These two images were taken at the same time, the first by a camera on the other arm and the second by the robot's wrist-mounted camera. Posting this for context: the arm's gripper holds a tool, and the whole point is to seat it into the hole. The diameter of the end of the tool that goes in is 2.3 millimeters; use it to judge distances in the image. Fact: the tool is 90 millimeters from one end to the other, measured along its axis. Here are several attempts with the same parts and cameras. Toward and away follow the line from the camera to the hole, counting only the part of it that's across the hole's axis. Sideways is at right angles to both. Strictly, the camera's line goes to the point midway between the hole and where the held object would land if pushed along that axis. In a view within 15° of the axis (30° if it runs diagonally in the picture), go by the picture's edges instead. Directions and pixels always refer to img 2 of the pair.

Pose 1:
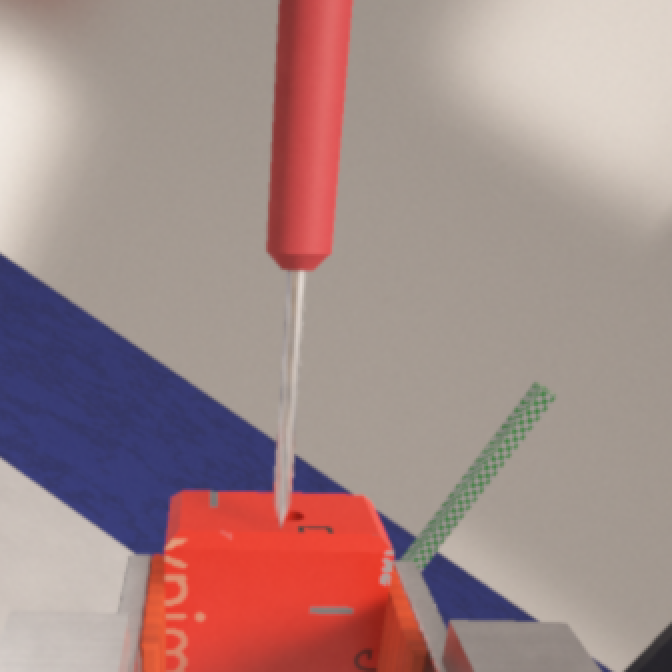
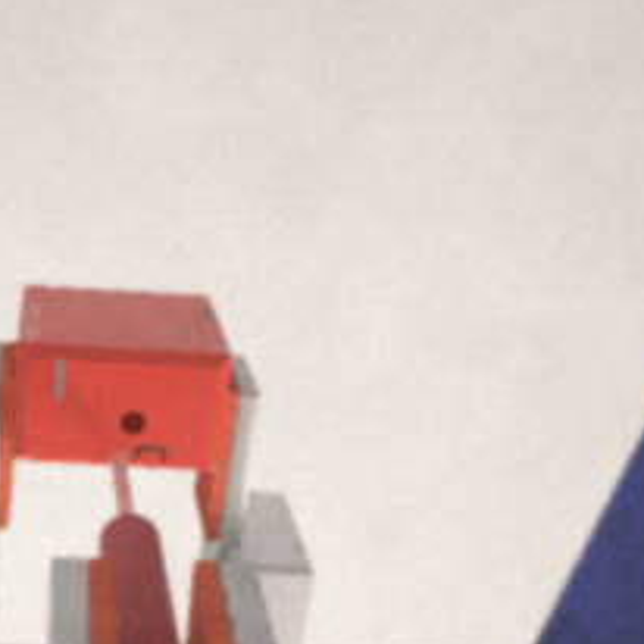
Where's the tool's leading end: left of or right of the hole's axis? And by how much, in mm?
3 mm left
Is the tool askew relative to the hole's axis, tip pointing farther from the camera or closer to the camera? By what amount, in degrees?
3° farther

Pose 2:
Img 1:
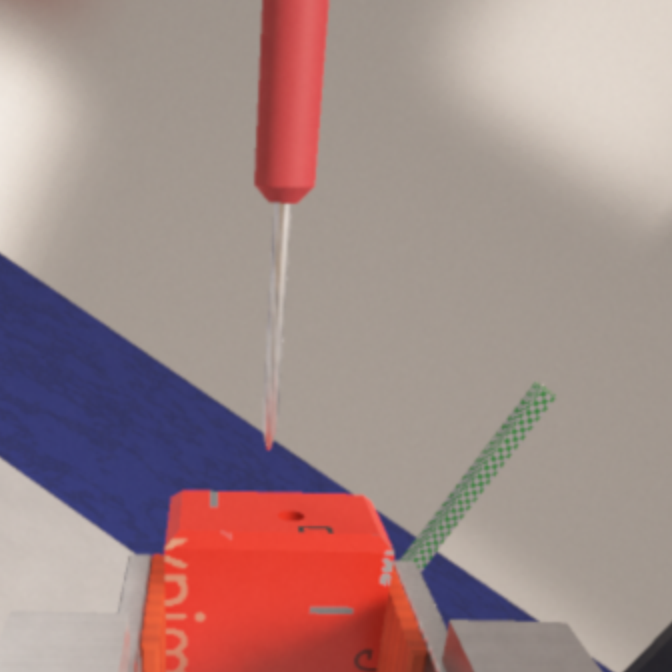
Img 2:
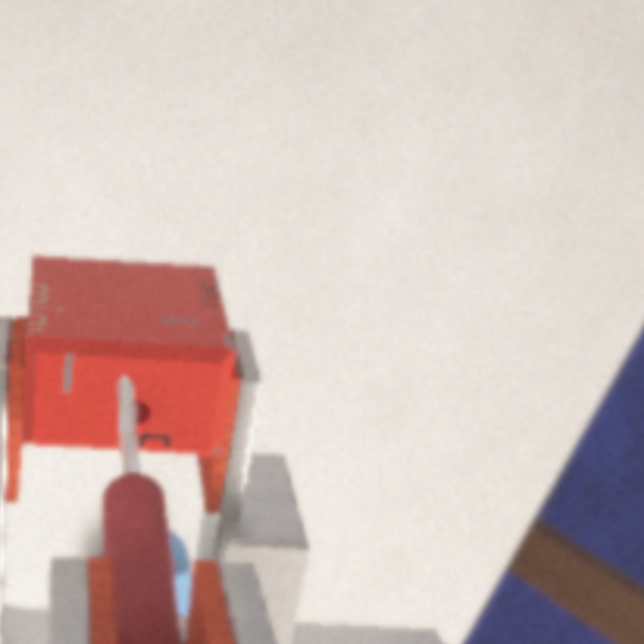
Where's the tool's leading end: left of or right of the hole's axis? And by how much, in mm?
2 mm left
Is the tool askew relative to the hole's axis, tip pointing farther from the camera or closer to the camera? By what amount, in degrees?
0°

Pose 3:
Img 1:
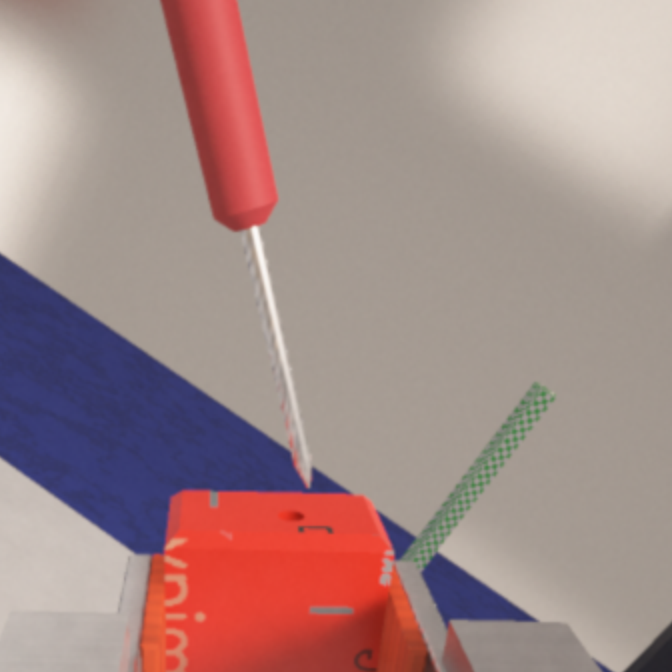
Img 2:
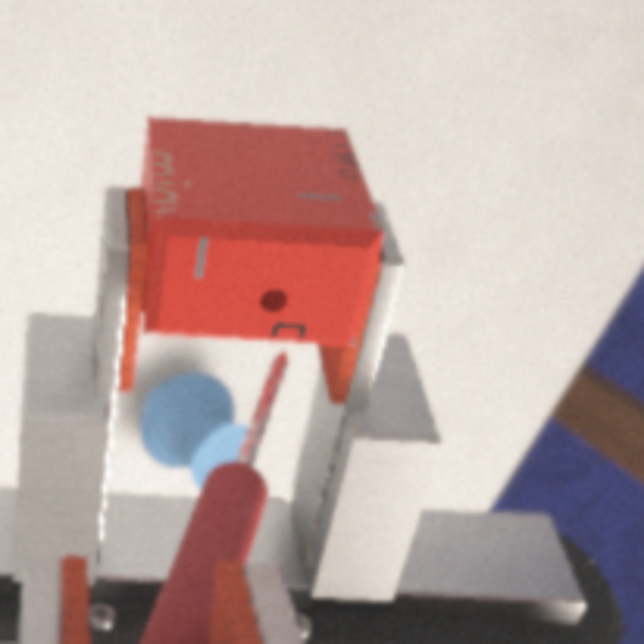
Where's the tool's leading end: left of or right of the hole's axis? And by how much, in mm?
0 mm
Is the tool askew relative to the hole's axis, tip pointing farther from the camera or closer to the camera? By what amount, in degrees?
8° farther

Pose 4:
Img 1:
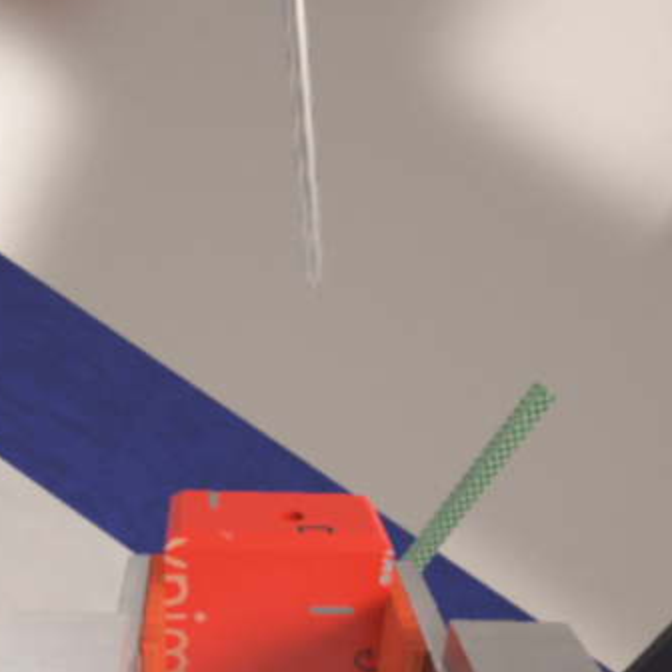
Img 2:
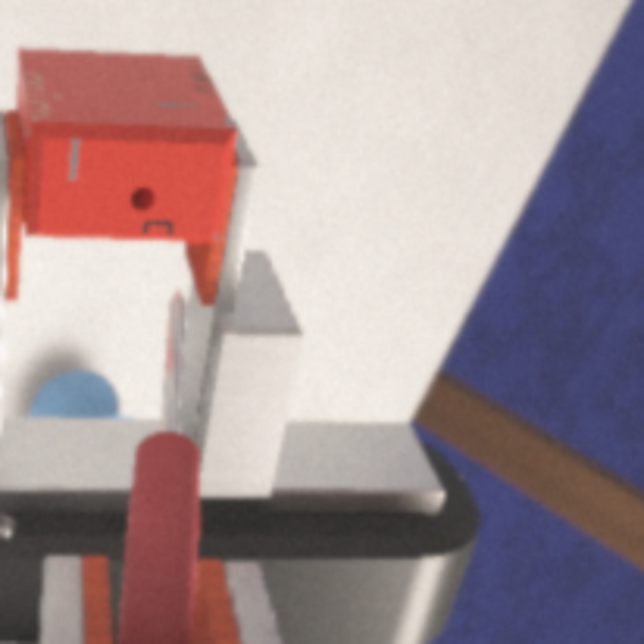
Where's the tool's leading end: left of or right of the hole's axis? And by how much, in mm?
1 mm right
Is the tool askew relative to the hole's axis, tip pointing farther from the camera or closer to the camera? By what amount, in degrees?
3° closer

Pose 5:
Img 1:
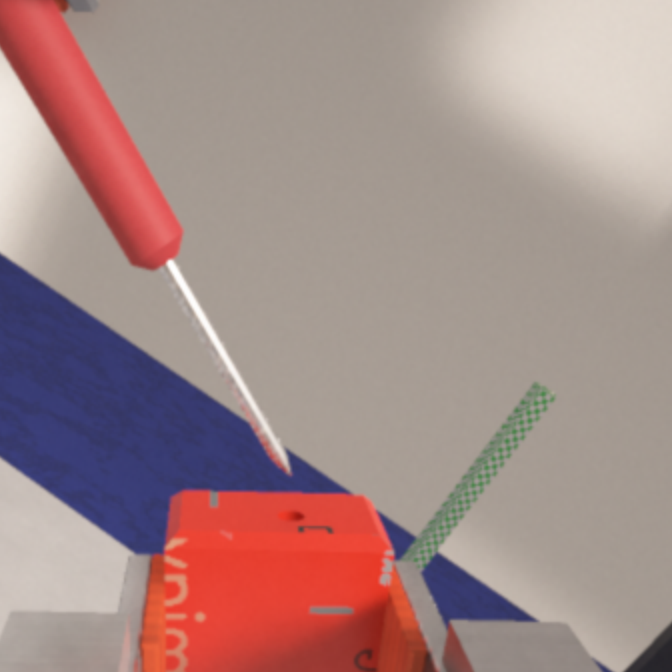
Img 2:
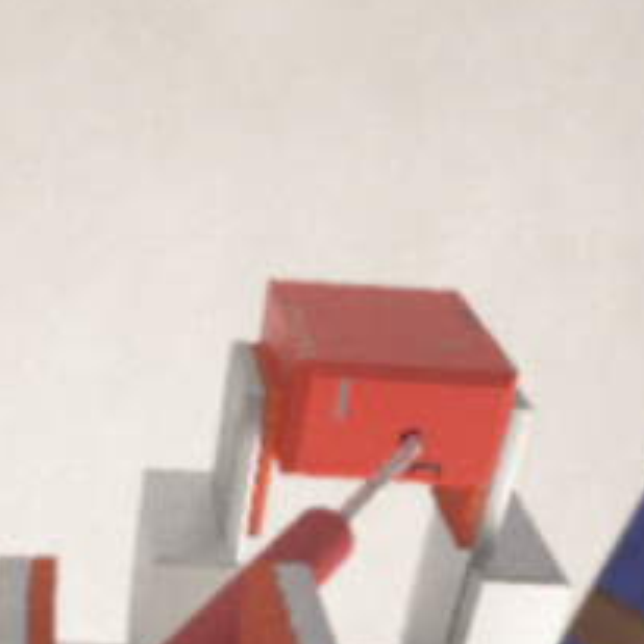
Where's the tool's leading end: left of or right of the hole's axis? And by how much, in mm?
2 mm right
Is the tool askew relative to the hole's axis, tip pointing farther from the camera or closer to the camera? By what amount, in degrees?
20° farther

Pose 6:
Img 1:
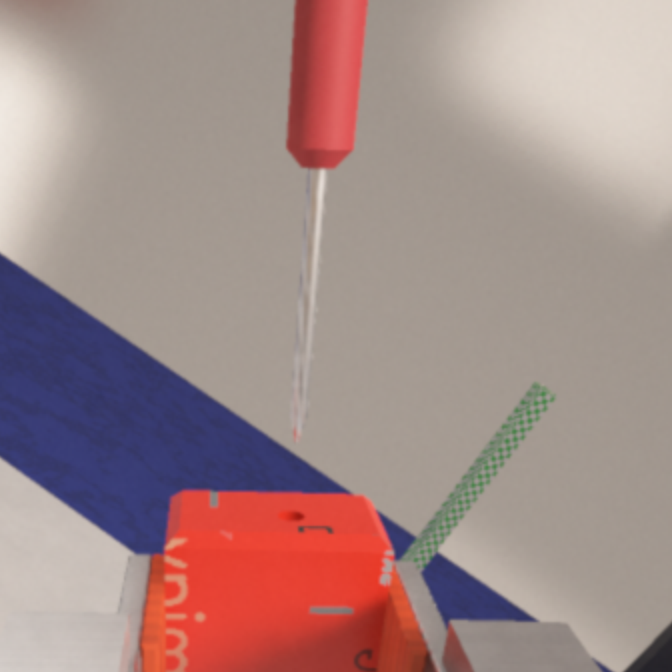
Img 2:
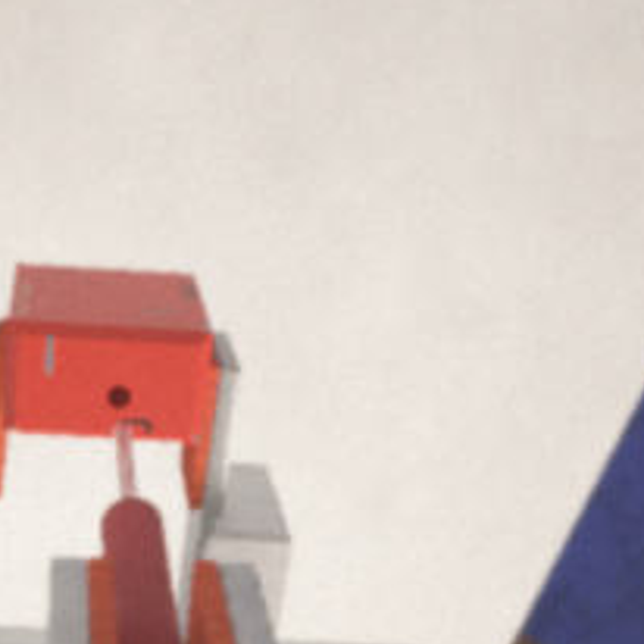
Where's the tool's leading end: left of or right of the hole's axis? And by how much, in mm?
0 mm
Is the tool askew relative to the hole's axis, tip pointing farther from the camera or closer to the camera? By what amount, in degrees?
0°
